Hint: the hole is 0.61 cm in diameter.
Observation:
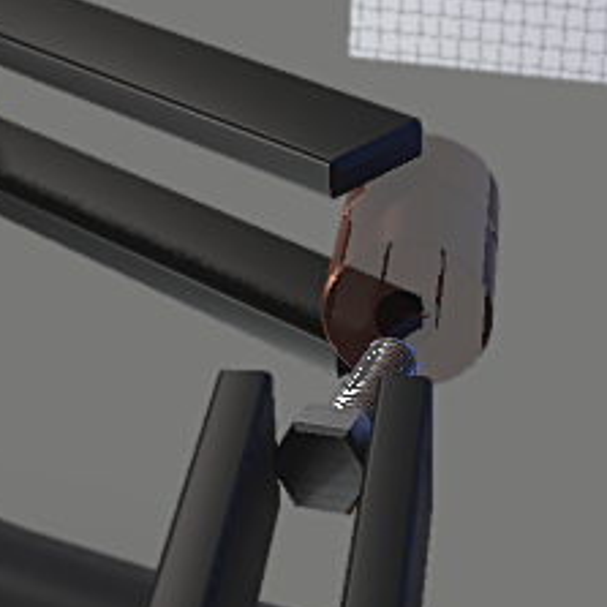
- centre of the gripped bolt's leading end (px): (392, 361)
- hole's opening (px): (406, 318)
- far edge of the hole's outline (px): (402, 345)
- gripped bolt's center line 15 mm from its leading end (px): (340, 441)
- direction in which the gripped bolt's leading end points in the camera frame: [0.24, -0.43, 0.87]
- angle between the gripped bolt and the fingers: 13°
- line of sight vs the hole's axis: 31°
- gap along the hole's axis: 10 mm
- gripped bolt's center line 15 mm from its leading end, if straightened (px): (376, 462)
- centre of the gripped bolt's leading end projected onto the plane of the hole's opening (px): (401, 303)

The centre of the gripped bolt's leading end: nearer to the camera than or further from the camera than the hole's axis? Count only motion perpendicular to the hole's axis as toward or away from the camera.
nearer

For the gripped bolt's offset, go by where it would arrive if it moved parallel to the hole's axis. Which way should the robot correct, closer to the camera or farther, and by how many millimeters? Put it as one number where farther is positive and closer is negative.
+2 mm

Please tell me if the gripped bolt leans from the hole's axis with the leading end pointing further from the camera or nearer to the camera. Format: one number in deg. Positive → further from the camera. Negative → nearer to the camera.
5

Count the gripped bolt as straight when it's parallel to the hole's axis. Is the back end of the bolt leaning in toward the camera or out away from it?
toward

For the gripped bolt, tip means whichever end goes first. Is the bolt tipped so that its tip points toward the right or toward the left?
Its tip points toward the right.

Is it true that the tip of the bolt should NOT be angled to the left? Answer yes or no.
no
